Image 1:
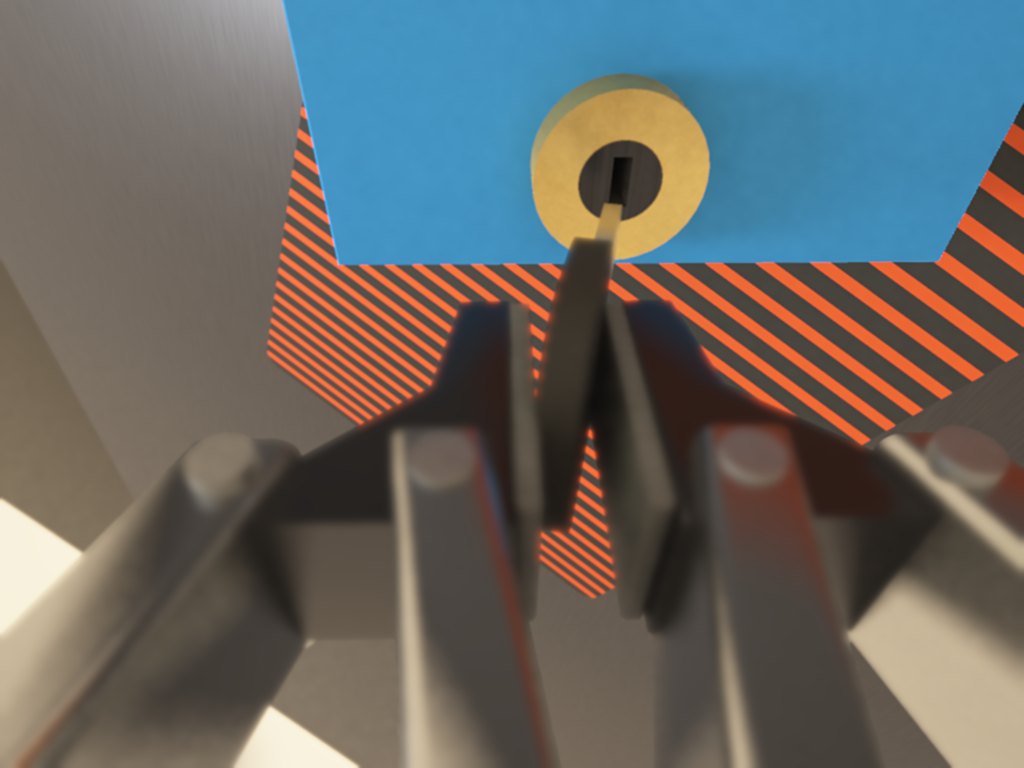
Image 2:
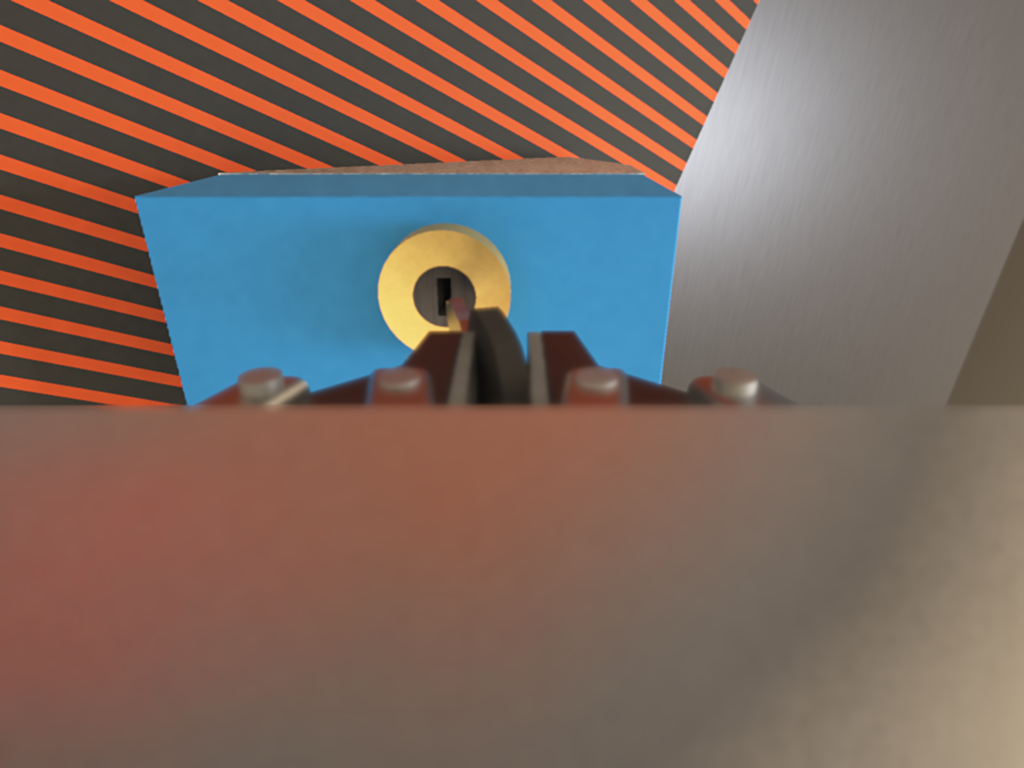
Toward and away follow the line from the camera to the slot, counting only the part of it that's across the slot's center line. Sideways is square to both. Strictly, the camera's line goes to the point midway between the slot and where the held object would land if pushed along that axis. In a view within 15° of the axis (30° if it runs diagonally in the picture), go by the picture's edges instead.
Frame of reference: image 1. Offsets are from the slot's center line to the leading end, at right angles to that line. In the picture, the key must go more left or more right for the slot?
More right

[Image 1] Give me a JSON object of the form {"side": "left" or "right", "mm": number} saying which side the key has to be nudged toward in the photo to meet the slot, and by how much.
{"side": "right", "mm": 3.2}

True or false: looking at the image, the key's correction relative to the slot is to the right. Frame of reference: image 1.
True

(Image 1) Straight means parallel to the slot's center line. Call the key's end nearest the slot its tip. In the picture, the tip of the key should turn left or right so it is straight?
left

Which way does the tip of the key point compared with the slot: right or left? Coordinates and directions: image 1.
Right

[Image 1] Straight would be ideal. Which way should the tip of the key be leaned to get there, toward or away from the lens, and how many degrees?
Toward the lens, 9°

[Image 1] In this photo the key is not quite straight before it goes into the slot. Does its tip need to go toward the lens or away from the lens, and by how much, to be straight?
Toward the lens, 9°
